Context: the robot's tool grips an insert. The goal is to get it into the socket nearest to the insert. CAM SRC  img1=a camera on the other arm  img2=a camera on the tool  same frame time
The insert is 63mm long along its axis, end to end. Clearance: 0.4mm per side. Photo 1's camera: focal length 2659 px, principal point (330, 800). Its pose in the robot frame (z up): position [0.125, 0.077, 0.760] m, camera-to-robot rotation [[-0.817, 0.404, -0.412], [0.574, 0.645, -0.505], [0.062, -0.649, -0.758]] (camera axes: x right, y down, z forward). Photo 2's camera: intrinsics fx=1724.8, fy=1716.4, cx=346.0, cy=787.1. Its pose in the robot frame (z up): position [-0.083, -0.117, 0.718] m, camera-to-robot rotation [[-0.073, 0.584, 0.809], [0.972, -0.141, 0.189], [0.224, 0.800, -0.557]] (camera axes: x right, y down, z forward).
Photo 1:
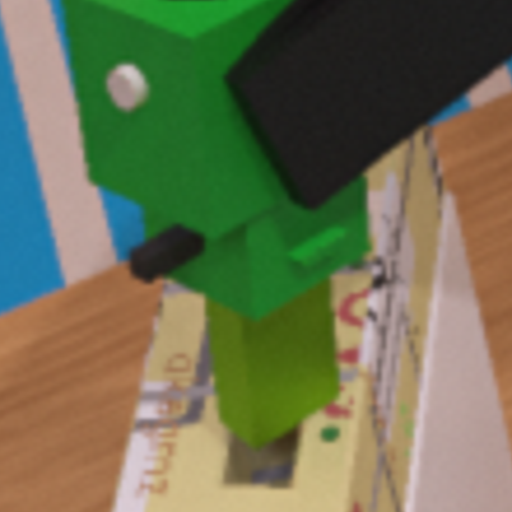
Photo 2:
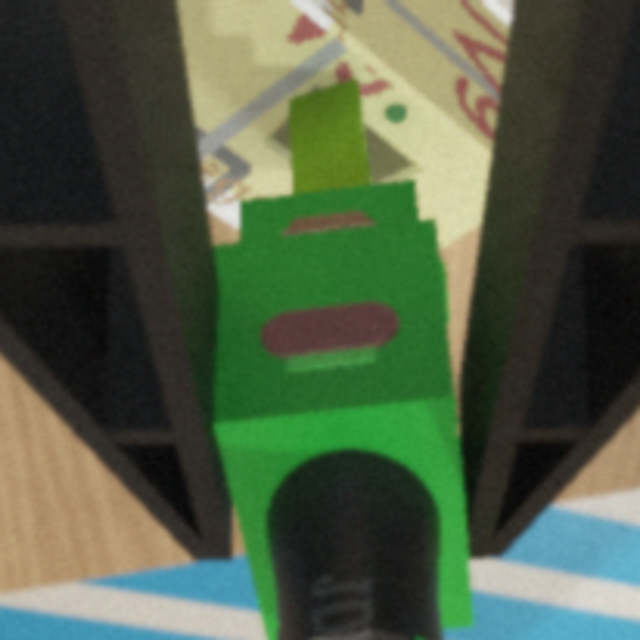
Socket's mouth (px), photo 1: (261, 442)
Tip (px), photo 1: (276, 413)
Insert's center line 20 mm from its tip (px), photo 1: (257, 233)
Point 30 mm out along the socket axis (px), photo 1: (181, 190)
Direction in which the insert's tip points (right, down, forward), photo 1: [0.07, 0.74, 0.67]
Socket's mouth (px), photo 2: (338, 152)
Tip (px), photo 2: (330, 138)
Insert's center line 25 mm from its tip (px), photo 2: (342, 330)
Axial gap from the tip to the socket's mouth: 1.2 mm
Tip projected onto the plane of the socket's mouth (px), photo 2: (330, 128)
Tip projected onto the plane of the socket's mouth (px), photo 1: (279, 423)
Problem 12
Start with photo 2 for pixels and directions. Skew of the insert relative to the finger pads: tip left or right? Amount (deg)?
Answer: 2° left
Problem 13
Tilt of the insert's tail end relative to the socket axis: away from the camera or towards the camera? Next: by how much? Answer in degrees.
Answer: 10° towards
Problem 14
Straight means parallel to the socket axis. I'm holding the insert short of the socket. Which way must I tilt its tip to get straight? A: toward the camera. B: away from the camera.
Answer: A
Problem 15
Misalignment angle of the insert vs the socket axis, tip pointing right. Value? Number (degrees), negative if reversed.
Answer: -1
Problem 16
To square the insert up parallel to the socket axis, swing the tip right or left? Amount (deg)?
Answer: 1° right
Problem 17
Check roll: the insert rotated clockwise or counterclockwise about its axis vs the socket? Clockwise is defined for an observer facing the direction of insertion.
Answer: Clockwise
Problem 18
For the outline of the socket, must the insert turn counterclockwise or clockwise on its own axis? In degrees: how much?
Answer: 37° counterclockwise
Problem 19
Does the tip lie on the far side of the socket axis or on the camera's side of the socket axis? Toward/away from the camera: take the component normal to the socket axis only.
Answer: Camera's side
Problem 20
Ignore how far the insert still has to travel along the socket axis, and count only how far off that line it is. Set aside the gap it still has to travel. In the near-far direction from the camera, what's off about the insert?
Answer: It's too near the camera.
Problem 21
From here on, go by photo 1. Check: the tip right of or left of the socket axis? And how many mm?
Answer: 2.2 mm right
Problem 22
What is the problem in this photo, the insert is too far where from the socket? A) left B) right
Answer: B
